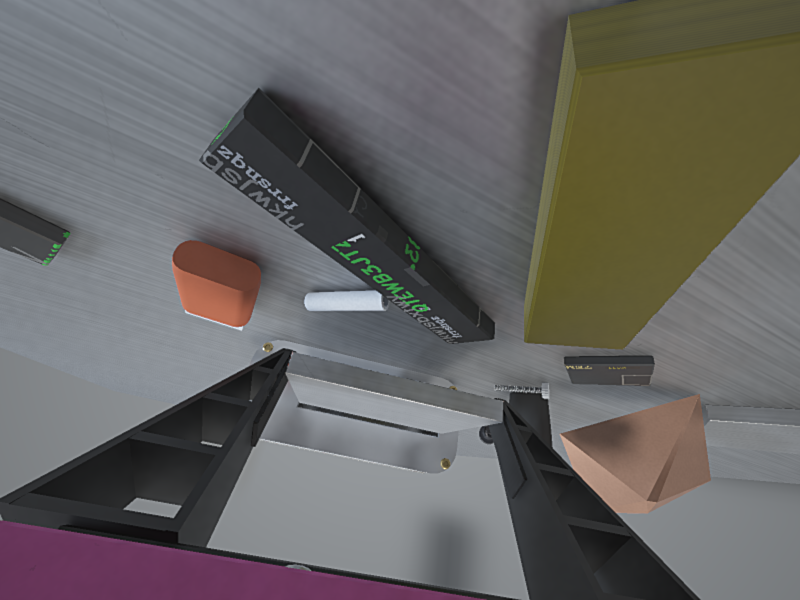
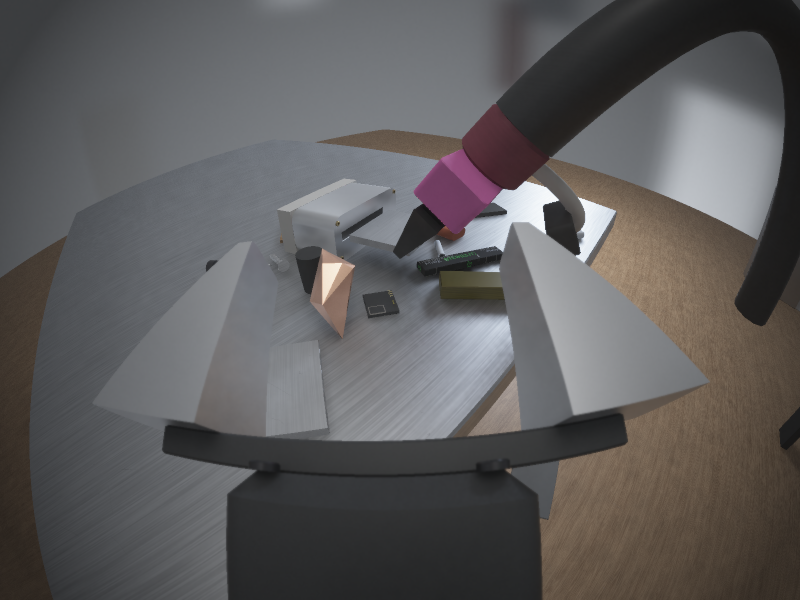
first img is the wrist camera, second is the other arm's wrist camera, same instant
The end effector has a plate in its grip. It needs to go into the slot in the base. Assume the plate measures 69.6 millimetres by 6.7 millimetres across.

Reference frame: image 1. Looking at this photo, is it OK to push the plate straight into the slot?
Yes. It's lined up and straight, so slide it straight in.
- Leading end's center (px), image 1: (373,411)
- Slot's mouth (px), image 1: (371,413)
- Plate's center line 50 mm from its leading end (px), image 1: (393,393)
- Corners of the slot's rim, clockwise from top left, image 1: (303,389), (439,419), (437,437), (297,406)
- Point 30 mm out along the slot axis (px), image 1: (380,405)
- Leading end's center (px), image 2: (370,224)
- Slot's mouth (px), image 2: (364,222)
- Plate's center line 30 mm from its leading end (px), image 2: (397,229)
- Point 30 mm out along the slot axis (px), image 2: (390,228)
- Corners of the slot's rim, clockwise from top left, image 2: (341,232), (382,207), (383,214), (342,241)
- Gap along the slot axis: 7.6 mm
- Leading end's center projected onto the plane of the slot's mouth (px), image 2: (364,222)
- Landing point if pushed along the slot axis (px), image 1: (371,413)
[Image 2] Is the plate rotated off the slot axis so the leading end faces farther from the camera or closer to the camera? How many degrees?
0°
